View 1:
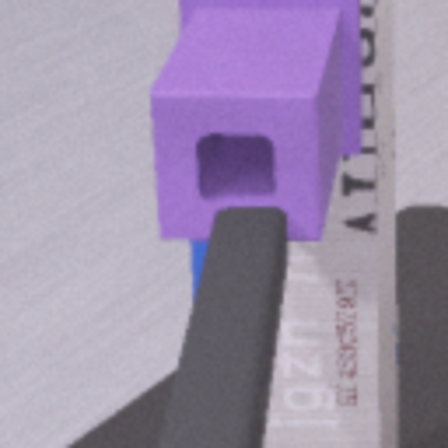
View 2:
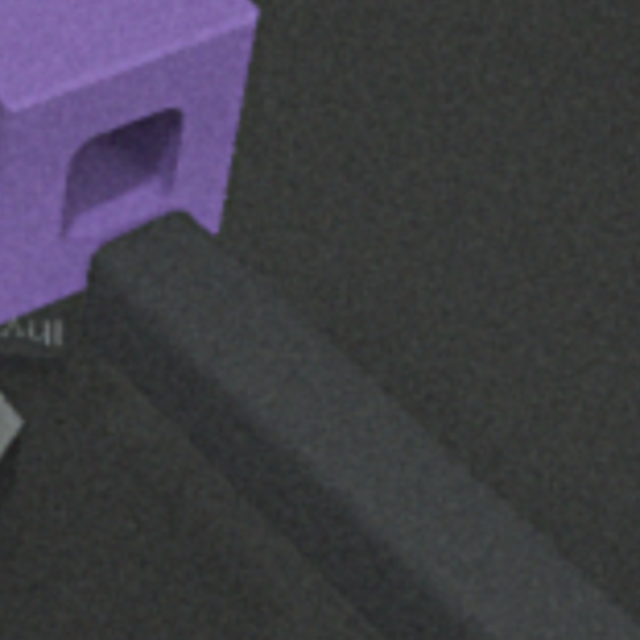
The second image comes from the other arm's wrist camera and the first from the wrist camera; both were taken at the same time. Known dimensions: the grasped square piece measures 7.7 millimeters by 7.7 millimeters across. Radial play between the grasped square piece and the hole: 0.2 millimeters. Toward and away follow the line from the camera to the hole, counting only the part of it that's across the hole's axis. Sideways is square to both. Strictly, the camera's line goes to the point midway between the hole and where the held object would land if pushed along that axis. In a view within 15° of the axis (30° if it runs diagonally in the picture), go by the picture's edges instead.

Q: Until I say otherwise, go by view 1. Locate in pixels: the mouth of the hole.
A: (236, 169)

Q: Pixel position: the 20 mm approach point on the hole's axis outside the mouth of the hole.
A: (200, 265)

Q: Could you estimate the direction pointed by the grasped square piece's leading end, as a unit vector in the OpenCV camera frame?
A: [-0.06, -0.32, 0.95]

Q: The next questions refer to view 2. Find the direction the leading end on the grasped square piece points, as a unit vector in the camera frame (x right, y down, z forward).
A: [-0.57, -0.54, 0.62]

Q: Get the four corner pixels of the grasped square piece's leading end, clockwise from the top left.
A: (87, 248), (189, 198), (174, 290), (75, 341)

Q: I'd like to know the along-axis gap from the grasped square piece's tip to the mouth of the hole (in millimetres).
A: 0.5 mm

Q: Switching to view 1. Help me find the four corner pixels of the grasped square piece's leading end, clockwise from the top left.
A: (213, 206), (286, 204), (289, 268), (217, 271)

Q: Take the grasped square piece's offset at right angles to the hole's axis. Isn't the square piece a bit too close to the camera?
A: No

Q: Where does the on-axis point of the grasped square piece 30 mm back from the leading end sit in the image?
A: (220, 406)

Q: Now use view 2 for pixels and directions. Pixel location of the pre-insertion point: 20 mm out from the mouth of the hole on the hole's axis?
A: (343, 406)

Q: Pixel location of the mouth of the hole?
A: (122, 175)

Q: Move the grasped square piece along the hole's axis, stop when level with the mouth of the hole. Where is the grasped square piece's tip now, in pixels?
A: (126, 264)

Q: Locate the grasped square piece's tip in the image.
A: (132, 270)

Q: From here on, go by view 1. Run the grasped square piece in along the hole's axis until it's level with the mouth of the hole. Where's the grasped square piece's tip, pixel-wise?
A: (252, 235)

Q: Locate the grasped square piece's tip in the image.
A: (251, 238)

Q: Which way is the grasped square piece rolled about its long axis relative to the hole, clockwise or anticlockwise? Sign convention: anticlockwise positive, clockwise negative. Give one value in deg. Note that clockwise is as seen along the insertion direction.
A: 1

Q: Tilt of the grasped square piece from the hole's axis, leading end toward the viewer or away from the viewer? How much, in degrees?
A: away, 1°

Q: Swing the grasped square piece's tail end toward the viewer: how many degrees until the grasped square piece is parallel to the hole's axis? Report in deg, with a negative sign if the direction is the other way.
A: -1

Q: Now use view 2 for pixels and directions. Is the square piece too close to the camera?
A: No.

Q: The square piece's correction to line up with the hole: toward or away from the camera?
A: Toward
